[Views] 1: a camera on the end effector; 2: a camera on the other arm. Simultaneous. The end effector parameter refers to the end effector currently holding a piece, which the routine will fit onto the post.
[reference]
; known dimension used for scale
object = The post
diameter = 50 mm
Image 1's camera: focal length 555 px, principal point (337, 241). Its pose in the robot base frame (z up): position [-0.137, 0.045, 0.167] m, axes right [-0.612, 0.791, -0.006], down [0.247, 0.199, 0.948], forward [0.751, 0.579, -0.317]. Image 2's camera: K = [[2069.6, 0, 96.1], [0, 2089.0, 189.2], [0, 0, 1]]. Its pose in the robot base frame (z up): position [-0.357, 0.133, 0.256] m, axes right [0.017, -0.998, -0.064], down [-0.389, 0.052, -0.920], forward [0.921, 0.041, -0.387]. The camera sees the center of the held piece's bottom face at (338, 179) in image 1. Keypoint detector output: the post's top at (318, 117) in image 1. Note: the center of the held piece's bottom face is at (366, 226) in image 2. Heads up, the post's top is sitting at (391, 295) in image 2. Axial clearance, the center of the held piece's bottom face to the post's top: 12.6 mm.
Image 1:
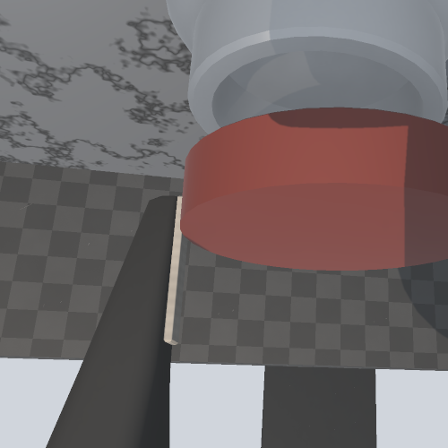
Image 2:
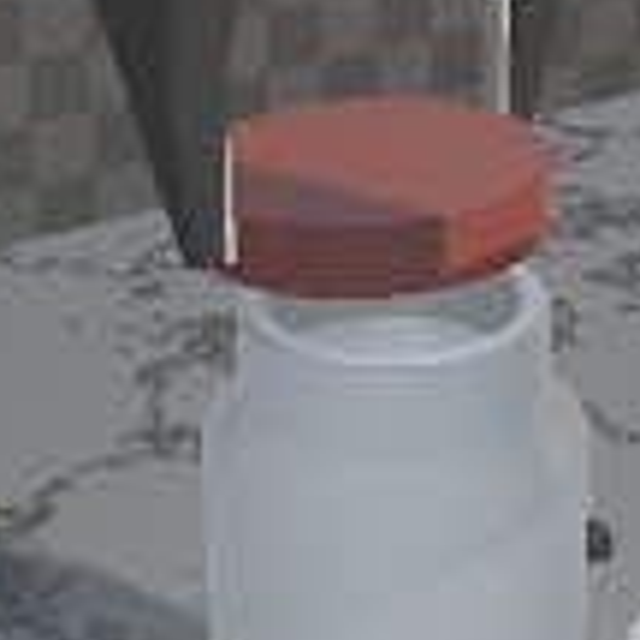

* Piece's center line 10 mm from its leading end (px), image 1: (337, 230)
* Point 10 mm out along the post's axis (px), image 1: (317, 164)
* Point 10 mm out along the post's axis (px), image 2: (391, 237)
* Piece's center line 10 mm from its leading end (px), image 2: (363, 166)
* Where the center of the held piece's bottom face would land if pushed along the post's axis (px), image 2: (367, 299)
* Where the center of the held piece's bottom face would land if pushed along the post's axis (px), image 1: (338, 121)

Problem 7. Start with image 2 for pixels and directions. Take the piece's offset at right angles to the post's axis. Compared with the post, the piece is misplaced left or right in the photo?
Left

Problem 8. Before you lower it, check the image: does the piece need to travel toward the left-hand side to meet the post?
No

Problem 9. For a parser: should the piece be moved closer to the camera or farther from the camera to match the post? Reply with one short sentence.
It should be moved farther from the camera.

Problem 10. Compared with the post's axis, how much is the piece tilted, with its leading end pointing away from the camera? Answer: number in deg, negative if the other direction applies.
-2

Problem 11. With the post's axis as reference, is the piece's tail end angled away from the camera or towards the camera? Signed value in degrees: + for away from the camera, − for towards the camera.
2

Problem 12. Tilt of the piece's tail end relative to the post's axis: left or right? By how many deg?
Left, 2°

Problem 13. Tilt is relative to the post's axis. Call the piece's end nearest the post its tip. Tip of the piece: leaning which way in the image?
Right

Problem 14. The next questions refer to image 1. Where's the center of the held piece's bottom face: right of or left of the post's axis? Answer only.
Right

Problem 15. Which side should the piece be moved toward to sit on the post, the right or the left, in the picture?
left
